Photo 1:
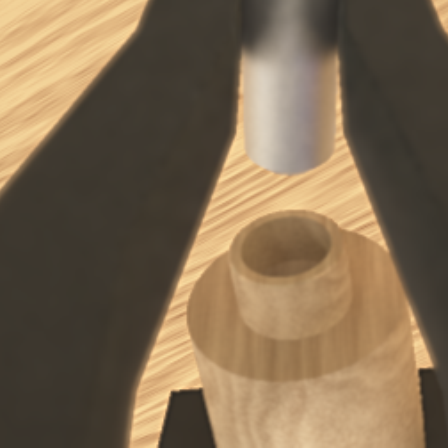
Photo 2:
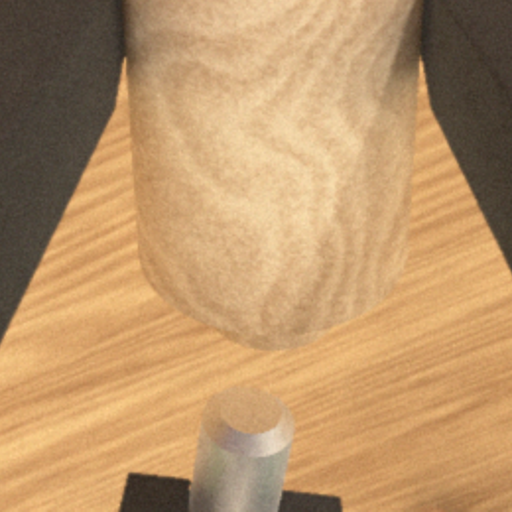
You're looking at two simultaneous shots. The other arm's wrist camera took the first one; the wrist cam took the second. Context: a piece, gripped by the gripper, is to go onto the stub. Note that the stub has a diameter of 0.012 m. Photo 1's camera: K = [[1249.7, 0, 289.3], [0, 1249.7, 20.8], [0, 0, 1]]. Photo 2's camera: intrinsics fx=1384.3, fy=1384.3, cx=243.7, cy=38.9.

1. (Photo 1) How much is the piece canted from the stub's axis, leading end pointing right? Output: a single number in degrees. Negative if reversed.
-8

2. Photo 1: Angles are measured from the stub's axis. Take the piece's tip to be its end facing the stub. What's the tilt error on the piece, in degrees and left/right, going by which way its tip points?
8° left

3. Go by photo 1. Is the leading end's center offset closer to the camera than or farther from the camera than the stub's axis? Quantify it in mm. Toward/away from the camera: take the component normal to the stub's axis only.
farther, 1.5 mm

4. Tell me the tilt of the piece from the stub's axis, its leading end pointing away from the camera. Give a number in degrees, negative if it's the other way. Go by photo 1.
0
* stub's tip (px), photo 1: (289, 157)
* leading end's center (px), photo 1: (286, 246)
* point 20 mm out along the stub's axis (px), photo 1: (289, 272)
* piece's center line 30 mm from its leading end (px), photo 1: (313, 397)
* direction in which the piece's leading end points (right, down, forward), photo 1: [-0.14, -0.86, -0.50]
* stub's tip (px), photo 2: (250, 410)
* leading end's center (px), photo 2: (272, 305)
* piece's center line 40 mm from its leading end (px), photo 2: (272, 22)
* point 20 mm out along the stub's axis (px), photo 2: (272, 290)
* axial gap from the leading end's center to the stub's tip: 16.5 mm
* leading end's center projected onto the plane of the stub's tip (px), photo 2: (254, 402)
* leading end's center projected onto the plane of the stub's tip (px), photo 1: (285, 150)
